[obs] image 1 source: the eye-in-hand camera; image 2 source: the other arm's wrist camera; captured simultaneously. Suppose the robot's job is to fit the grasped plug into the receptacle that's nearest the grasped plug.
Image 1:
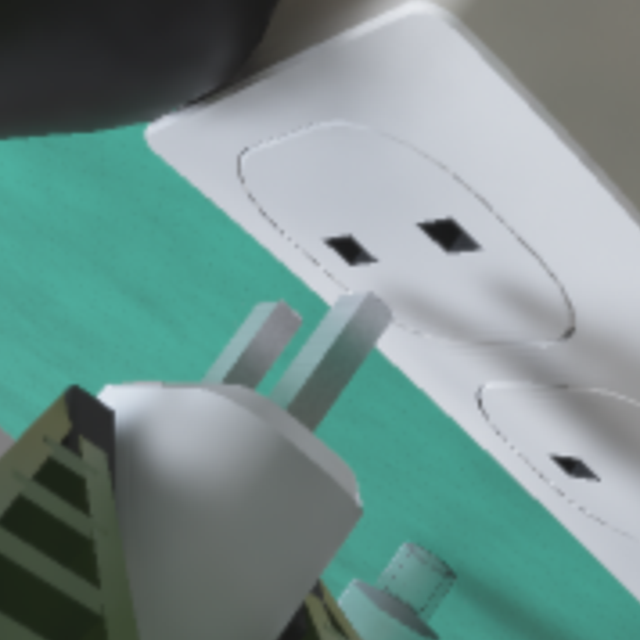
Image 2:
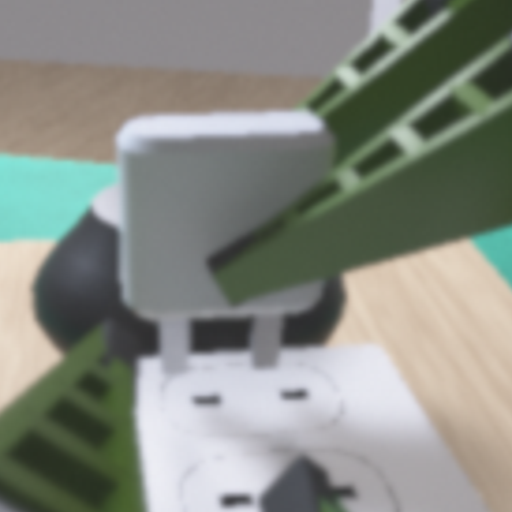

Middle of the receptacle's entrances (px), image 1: (396, 243)
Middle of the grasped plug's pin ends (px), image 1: (323, 305)
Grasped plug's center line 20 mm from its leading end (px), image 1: (224, 444)
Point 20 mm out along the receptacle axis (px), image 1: (296, 384)
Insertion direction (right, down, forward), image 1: [0.58, -0.81, 0.05]
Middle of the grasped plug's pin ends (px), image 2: (219, 369)
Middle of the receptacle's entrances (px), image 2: (251, 397)
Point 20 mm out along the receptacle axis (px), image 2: (254, 323)
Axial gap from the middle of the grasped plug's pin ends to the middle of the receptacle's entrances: 8.4 mm
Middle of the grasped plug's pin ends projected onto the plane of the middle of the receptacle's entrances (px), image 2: (218, 400)
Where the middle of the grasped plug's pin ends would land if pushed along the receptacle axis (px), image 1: (363, 250)
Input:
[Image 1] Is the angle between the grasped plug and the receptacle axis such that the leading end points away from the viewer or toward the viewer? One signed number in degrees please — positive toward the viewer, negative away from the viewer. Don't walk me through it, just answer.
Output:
0
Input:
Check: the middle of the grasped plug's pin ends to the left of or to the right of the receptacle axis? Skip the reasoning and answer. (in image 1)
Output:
Left
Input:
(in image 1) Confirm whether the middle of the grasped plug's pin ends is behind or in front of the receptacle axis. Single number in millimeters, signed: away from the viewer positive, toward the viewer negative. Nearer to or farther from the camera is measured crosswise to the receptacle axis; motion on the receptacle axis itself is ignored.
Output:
7.7
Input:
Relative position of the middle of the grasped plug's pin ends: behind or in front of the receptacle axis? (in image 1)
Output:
Behind
